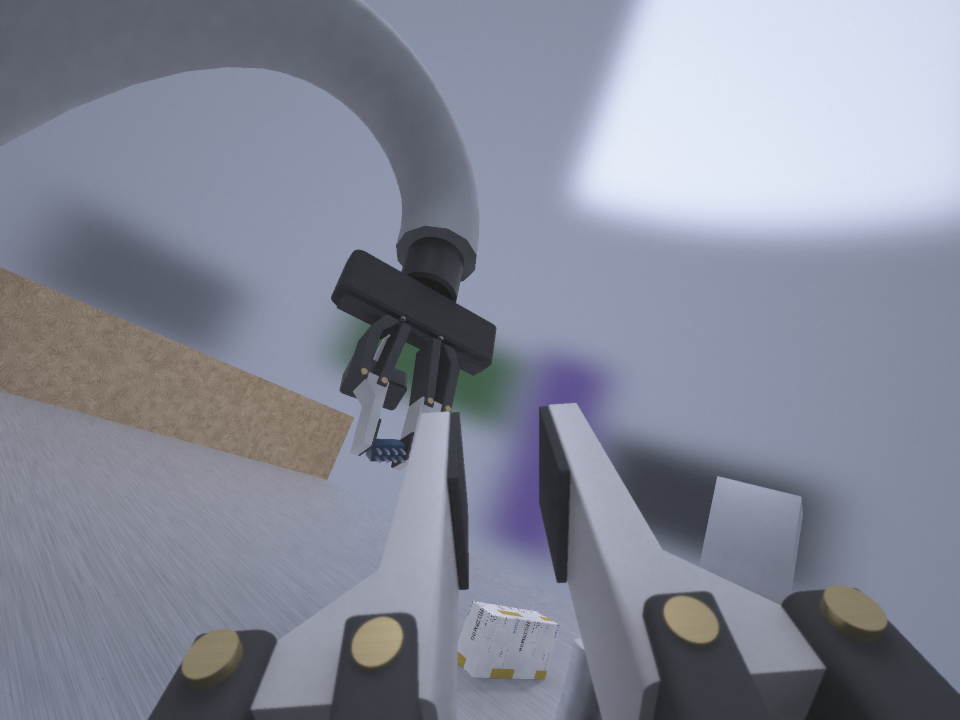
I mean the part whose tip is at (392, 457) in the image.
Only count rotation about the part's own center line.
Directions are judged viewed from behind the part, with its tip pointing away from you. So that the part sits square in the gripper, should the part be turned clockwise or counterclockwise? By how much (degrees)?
counterclockwise, 19°
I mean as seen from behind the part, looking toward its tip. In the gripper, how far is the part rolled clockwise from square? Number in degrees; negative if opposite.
19
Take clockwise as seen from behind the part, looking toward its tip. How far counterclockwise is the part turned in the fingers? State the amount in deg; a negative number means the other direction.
-19
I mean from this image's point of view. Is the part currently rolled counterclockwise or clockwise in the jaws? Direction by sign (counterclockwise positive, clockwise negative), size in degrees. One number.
19
